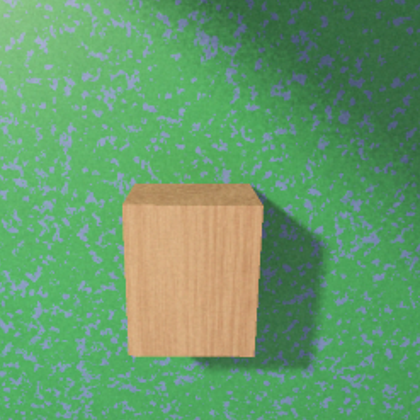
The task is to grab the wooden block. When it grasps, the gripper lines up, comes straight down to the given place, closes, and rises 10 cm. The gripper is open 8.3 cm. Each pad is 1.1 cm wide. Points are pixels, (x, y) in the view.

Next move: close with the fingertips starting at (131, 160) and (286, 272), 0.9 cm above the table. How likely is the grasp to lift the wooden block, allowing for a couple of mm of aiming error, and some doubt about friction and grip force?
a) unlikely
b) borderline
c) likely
b
